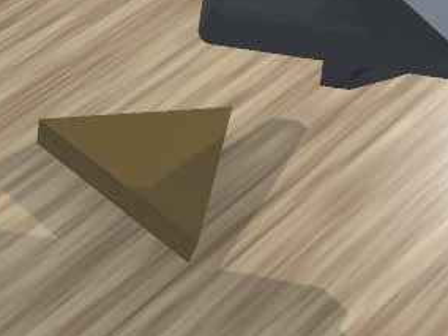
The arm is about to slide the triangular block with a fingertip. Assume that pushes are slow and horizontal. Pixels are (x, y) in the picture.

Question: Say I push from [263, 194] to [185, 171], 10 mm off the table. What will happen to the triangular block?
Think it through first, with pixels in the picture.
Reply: In the picture, it goes mostly left.
The center of mass is at [151, 164].
The push's line passes through the center of mass.
Pushing left, through the center of mass, slides it with almost no turn.
Answer: It slides along with almost no turn.
